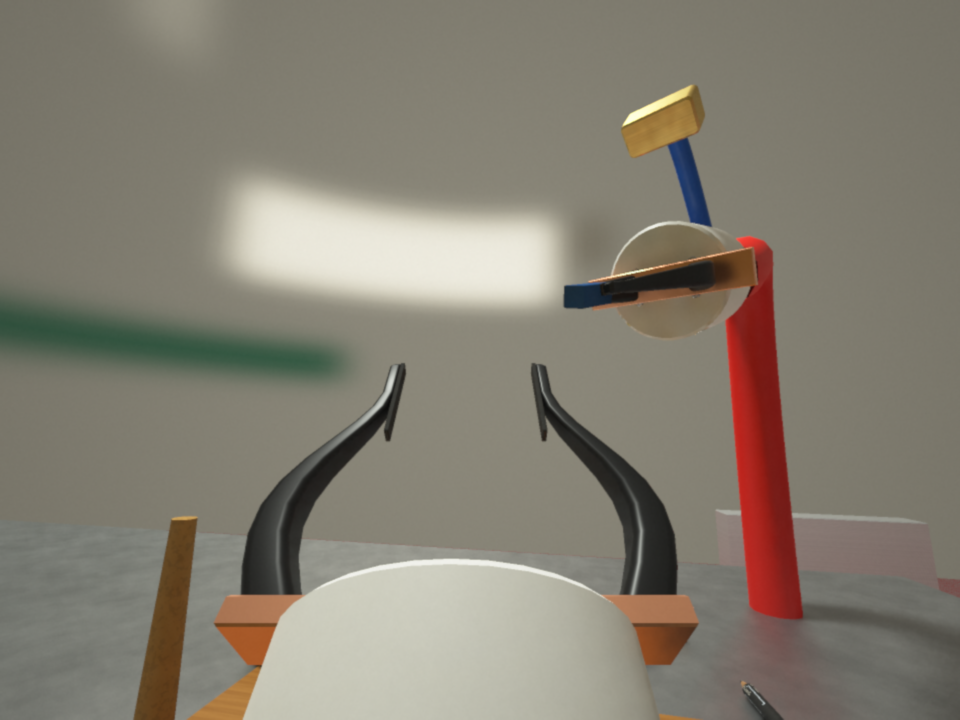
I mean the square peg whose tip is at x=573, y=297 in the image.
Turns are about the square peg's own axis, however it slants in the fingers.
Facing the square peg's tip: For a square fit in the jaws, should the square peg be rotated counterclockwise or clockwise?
counterclockwise
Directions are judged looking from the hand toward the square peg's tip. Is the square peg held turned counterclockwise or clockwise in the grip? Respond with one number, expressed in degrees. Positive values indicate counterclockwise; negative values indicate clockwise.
11
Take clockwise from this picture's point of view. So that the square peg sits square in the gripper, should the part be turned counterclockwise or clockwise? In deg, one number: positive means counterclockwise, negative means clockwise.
11
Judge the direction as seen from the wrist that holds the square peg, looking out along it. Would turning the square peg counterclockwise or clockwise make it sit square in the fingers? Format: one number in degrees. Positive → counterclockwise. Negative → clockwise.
-11
